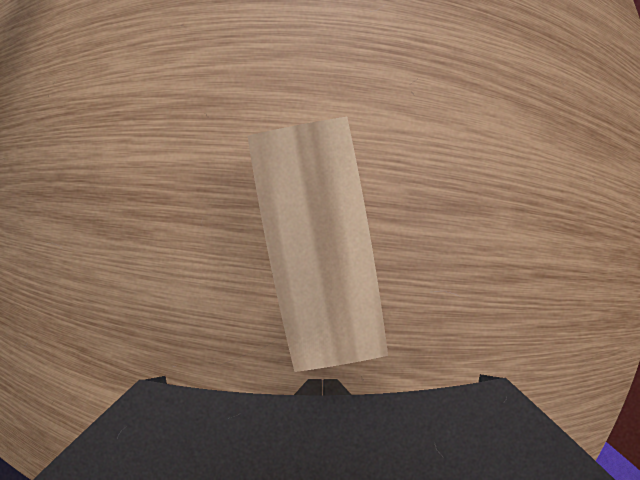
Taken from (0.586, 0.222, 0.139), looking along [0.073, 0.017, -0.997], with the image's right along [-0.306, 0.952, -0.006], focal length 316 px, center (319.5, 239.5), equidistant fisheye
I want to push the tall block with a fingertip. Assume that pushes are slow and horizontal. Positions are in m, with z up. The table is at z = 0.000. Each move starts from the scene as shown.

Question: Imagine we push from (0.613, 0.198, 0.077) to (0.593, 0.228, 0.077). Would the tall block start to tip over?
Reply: Yes.

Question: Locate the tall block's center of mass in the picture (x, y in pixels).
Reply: (320, 234)

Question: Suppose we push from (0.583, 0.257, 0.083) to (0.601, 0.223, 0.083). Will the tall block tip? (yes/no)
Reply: yes
